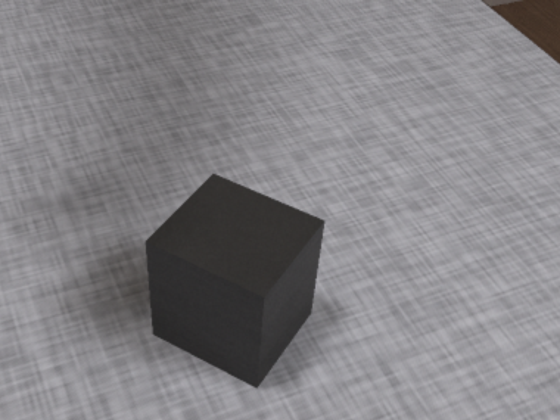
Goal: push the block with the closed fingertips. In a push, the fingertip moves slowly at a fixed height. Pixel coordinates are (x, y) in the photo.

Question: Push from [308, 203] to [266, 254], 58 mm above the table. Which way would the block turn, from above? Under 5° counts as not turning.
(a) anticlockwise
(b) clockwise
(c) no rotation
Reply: b
